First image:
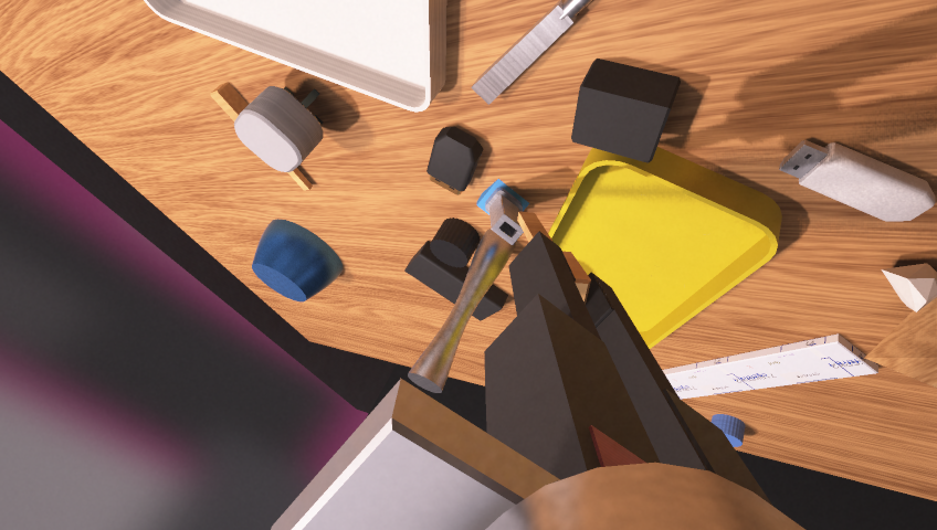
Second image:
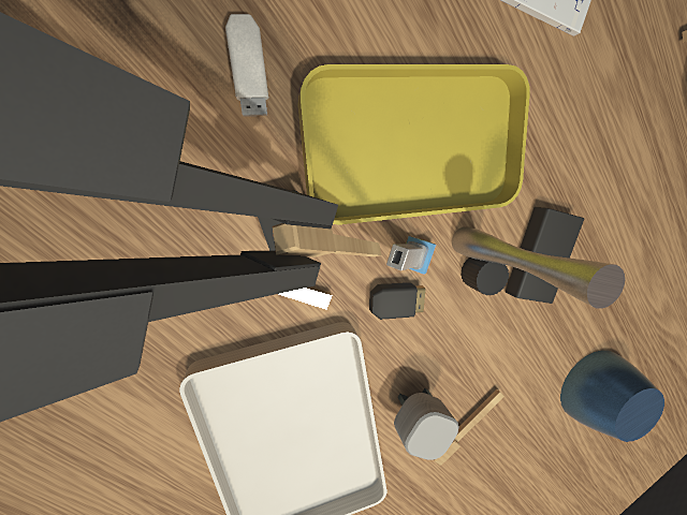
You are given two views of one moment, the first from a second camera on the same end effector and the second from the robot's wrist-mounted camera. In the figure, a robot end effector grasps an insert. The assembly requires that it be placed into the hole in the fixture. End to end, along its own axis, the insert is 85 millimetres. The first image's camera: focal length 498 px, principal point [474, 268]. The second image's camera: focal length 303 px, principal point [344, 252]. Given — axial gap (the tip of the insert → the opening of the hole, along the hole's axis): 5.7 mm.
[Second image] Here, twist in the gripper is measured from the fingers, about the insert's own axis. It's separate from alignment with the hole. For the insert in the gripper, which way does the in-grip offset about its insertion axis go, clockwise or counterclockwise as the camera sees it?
counterclockwise
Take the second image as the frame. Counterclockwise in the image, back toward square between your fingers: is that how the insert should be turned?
No
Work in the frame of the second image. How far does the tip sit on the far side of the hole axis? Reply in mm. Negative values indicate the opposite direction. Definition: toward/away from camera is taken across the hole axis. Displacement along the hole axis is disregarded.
10
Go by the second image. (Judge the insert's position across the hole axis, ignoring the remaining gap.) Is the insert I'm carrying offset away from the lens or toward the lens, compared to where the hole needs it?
It's offset away from the lens.
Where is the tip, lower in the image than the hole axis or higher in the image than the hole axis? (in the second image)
higher
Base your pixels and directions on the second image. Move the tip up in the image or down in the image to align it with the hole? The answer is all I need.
down
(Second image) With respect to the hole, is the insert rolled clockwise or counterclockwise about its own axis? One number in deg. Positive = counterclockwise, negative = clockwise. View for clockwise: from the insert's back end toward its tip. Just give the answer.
31
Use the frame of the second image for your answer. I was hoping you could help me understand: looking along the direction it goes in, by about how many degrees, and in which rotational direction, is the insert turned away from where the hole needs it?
31° counterclockwise
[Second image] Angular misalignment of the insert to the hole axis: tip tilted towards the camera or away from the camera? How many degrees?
towards, 1°
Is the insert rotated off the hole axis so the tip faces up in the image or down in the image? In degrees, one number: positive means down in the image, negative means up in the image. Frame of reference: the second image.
4
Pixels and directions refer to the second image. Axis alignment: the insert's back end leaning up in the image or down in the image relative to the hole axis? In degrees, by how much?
up, 4°
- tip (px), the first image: [525, 216]
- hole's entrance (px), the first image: [508, 229]
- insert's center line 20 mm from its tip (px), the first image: [533, 229]
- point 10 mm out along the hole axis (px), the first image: [509, 236]
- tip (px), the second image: [377, 249]
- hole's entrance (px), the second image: [397, 257]
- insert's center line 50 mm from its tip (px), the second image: [335, 244]
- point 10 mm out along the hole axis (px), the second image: [391, 257]
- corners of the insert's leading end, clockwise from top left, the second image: [372, 244], [379, 243], [381, 255], [375, 256]
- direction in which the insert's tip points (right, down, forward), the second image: [0.47, 0.04, 0.88]
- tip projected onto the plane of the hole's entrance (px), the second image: [380, 249]
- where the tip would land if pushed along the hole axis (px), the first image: [524, 212]
